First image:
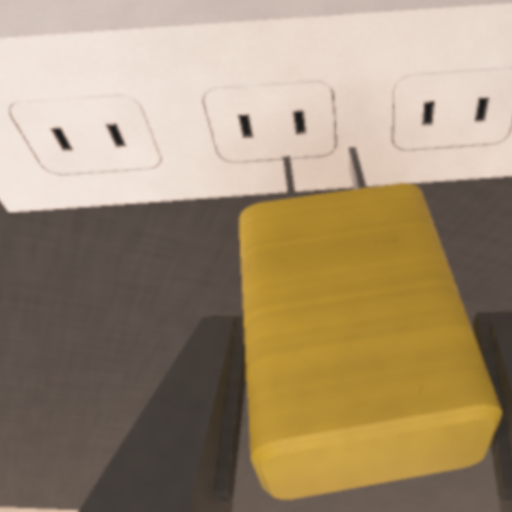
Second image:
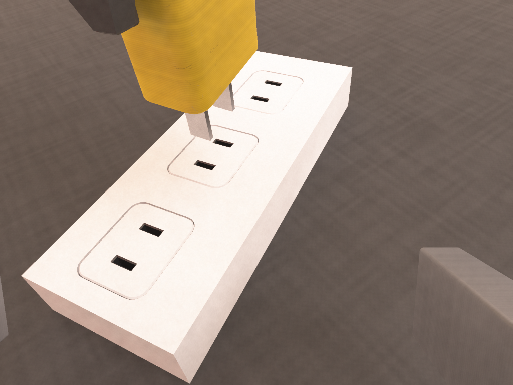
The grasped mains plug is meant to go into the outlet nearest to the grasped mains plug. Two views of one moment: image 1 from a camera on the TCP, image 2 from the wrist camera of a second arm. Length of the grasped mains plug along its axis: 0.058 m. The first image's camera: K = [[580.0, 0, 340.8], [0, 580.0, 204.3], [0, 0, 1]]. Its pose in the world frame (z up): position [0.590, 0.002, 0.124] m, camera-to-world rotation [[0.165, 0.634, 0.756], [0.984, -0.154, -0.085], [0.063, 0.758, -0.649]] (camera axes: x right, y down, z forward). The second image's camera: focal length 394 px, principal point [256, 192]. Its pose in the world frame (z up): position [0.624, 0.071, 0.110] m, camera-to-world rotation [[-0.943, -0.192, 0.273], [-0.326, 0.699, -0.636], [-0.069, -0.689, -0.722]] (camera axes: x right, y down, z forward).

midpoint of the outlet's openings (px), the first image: [272, 124]
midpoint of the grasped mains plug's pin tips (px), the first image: [320, 162]
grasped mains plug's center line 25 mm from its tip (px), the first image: [340, 261]
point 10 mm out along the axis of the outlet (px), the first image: [272, 154]
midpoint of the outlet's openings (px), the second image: [214, 153]
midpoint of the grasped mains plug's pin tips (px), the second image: [213, 122]
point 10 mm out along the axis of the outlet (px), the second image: [209, 131]
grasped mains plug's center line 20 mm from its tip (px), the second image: [201, 60]
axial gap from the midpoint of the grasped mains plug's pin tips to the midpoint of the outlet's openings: 24 mm
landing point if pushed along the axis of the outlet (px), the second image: [224, 182]
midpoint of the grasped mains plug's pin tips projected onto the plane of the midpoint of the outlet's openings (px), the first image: [316, 85]
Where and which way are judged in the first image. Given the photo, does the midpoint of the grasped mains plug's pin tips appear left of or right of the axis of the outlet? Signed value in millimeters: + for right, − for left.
10
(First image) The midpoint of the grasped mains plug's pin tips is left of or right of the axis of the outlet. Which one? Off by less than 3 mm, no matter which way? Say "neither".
right
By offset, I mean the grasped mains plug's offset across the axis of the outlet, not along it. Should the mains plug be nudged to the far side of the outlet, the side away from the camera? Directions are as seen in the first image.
Yes
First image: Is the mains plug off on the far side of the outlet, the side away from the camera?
No
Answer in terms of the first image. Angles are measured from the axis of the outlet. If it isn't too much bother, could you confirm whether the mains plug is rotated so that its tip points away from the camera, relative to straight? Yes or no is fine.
Yes
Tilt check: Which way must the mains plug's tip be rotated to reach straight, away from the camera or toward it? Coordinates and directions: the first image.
The tip must be rotated 4° toward the camera.
